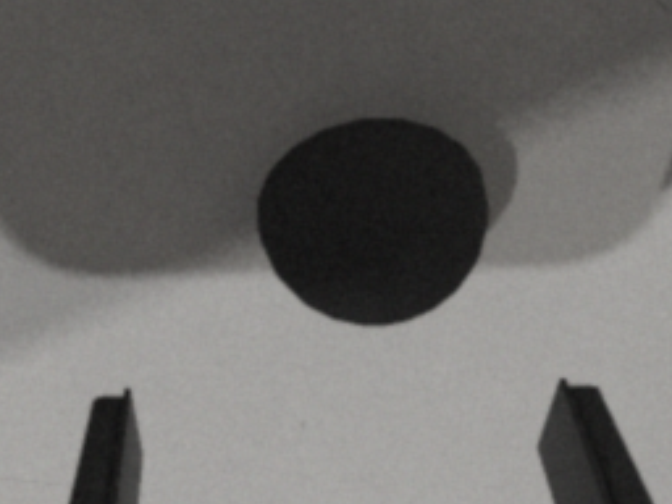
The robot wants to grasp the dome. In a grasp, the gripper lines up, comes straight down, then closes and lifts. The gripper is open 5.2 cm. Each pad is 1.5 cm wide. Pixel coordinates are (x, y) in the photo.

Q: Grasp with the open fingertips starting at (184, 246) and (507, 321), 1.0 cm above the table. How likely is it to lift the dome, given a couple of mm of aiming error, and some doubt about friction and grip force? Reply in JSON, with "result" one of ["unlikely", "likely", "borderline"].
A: {"result": "borderline"}
